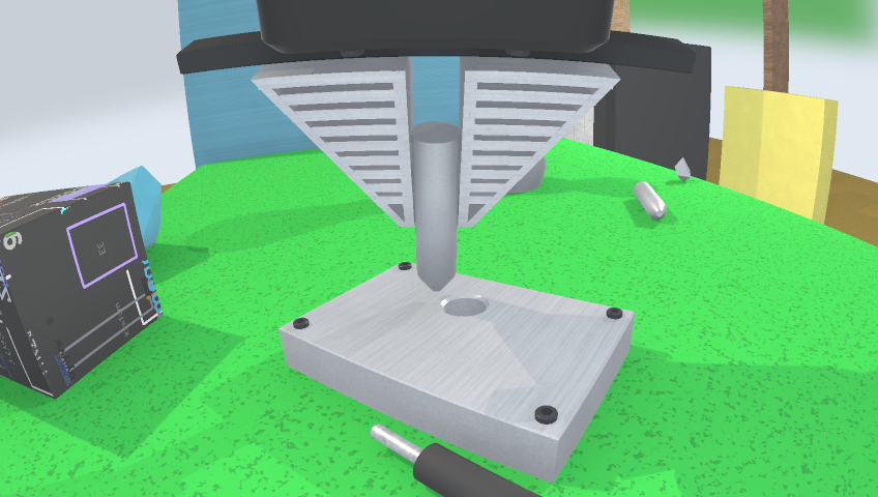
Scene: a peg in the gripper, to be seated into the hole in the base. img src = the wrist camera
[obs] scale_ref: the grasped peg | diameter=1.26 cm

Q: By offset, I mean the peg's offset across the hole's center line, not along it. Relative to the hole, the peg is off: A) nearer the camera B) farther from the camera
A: B

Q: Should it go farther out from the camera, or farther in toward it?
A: Farther in toward the camera, 7.1 mm.

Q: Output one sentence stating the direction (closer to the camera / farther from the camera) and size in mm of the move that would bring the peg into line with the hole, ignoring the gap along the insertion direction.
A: Move it 7.1 mm closer to the camera.

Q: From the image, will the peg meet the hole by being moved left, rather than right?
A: No

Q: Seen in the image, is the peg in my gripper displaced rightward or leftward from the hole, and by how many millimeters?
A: Leftward, 9.0 mm

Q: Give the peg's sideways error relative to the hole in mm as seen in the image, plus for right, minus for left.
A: -9.0 mm

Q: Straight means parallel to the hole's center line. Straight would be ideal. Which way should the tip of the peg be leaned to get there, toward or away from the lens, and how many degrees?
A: Toward the lens, 22°

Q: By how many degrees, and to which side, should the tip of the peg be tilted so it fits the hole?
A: 3° to the right

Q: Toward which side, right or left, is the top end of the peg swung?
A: right
